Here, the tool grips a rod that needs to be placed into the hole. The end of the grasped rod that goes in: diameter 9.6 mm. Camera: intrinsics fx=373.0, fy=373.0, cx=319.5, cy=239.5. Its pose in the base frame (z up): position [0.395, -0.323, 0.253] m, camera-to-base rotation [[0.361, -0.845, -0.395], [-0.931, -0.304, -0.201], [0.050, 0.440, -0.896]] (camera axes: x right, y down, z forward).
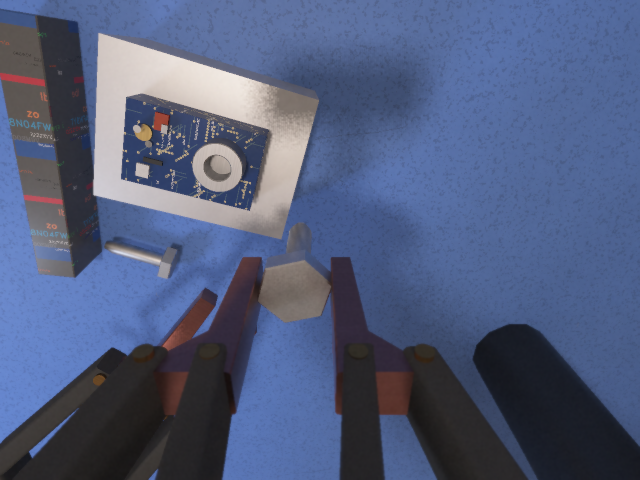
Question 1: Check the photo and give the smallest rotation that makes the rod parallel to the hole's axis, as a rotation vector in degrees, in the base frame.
[2, 2, 0]

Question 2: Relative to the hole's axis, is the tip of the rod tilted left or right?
right

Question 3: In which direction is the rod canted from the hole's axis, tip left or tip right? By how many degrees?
right, 2°

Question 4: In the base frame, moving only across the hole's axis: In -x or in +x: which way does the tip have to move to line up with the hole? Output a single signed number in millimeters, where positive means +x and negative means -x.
6.7

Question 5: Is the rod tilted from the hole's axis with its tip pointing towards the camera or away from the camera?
towards

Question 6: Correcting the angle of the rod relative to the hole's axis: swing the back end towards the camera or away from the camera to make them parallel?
towards

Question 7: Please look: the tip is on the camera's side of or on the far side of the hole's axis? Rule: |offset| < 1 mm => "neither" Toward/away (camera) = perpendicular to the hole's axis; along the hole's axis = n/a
far side

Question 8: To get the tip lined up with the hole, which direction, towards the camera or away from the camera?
towards

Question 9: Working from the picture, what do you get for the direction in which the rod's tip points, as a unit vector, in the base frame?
[0.04, -0.04, -1.00]
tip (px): (300, 228)
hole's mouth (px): (217, 168)
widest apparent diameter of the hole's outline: 27 px
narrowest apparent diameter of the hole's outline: 24 px
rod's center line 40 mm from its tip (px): (295, 280)
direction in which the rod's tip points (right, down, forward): [0.00, -0.46, 0.89]
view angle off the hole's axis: 19°
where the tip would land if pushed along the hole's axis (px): (300, 211)
